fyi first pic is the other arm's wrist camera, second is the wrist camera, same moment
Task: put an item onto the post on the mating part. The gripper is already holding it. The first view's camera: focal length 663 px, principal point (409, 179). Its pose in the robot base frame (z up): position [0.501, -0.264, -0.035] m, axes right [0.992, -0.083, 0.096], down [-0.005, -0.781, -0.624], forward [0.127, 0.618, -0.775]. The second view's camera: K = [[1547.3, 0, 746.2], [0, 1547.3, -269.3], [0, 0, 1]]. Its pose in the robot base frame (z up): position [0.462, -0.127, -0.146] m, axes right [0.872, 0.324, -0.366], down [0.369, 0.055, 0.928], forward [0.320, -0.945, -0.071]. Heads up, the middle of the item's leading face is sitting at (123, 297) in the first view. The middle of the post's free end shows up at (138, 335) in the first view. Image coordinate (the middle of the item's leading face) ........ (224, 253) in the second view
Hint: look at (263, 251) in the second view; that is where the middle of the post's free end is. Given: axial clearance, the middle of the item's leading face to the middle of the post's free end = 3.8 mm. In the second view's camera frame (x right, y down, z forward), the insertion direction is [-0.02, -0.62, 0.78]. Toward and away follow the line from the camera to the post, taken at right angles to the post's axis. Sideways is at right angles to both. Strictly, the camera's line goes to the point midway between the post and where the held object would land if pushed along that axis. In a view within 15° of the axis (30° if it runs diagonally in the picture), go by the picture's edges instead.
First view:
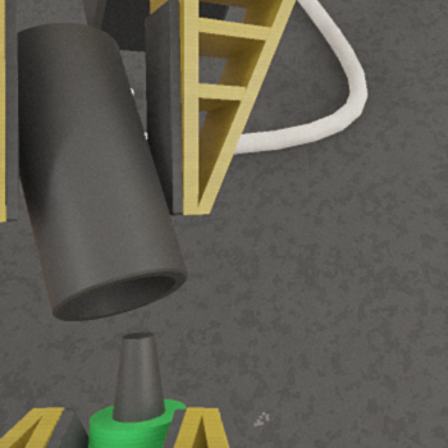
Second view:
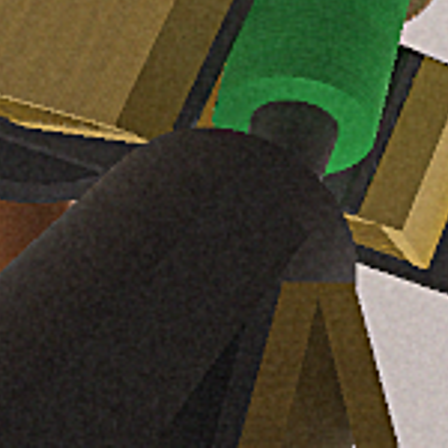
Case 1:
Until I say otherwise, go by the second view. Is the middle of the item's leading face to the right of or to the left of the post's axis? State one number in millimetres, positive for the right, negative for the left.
-2.2

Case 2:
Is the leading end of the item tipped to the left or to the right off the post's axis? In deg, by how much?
Right, 16 degrees

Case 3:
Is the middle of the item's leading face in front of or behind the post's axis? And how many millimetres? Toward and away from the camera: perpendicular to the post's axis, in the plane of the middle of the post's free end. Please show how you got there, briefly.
The second view: leading end at (224, 253), post at (263, 251)
The first view: leading end at (123, 297), post at (138, 335)
Let g be the gap along the axis, d the offset away from the second view's camera, and s the offset to the right in the second view
s ≈ -2.2 mm
In the second view it looks 0.5 mm out along the axis: 0.85 g + 0.53 d + 0.01 s = 0.5
In the first view it looks 4.9 mm out along the axis: 0.98 g - 0.22 d - 0.02 s = 4.9
Solving: g = 3.8 mm, d = -5.1 mm
Answer: In front, 5.1 mm

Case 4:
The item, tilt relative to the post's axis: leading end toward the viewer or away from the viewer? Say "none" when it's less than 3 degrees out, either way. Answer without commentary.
Away

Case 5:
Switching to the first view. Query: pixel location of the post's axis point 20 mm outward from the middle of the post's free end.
(137, 168)

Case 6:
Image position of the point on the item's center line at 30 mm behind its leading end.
(69, 96)

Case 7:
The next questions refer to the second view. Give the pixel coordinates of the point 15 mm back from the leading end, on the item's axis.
(90, 414)

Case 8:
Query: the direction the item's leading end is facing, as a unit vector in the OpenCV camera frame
[0.11, -0.20, 0.97]

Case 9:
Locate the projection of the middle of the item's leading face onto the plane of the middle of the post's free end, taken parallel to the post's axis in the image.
(240, 196)

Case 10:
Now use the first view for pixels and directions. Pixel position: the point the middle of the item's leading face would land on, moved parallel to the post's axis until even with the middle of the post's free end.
(124, 327)

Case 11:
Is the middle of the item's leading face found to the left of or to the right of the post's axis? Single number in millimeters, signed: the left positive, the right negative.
1.6
